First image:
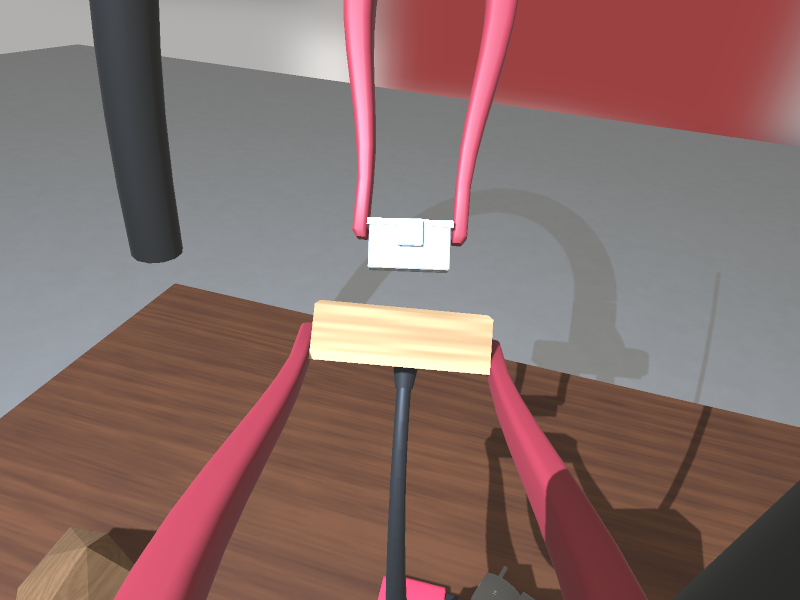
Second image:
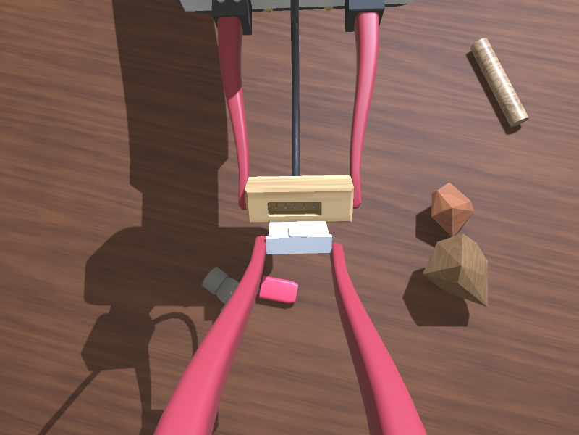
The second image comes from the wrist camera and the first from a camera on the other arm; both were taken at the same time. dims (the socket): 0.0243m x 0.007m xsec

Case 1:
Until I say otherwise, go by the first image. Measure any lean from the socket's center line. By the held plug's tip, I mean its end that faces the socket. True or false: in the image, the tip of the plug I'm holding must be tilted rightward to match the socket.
False
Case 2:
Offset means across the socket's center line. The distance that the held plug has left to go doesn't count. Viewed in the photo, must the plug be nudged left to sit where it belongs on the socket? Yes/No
No
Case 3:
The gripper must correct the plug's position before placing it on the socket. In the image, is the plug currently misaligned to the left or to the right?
To the left
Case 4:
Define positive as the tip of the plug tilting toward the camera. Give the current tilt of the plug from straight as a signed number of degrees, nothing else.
-2
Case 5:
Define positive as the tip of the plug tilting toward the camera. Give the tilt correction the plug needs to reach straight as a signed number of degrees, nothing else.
2
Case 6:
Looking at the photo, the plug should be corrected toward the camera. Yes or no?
Yes
